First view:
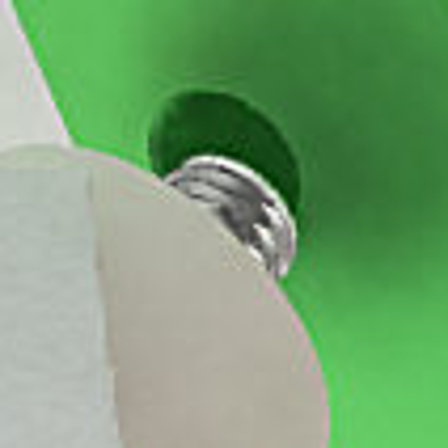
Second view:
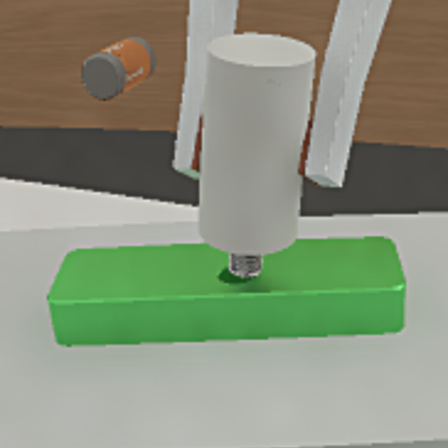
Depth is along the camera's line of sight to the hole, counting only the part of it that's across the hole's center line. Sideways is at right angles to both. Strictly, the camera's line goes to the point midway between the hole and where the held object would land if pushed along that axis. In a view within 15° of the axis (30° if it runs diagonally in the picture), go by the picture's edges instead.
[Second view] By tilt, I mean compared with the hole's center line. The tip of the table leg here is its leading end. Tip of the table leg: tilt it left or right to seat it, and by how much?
Right by 6°
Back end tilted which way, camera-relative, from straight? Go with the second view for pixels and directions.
Toward the camera.
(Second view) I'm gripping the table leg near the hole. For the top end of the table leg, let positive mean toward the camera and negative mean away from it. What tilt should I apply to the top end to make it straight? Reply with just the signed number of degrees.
-5
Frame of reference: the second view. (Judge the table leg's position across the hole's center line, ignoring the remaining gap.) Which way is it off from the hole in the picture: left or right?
Right
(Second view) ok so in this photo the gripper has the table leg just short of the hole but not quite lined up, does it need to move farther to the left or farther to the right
farther to the left
